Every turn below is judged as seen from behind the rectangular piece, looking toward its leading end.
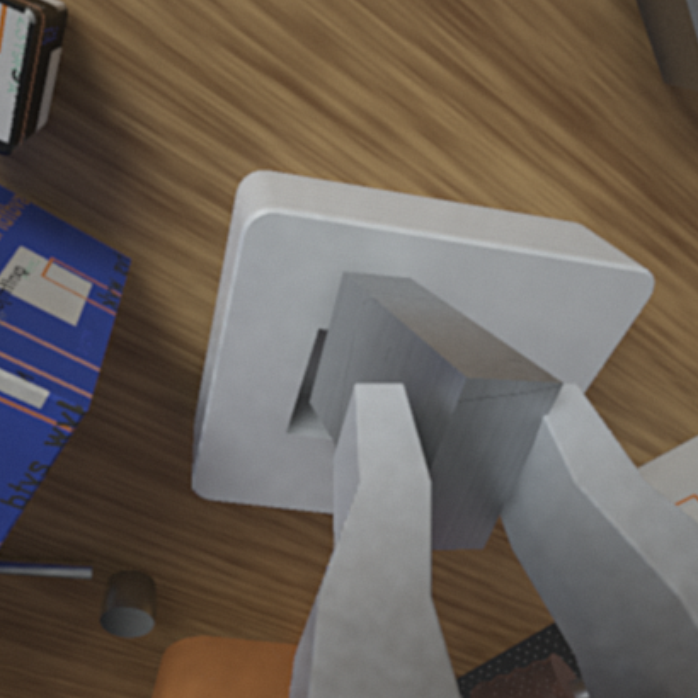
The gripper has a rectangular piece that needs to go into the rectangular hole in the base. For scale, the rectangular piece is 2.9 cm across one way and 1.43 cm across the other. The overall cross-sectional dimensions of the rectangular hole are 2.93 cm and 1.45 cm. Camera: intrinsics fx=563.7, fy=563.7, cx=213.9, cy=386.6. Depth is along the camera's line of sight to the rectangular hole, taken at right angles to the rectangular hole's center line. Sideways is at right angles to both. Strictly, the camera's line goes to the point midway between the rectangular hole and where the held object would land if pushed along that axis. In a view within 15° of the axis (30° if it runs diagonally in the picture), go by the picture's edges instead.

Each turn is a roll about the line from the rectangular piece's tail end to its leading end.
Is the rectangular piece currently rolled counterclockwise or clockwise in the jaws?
Clockwise

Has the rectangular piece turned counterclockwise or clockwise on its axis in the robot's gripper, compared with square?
Clockwise
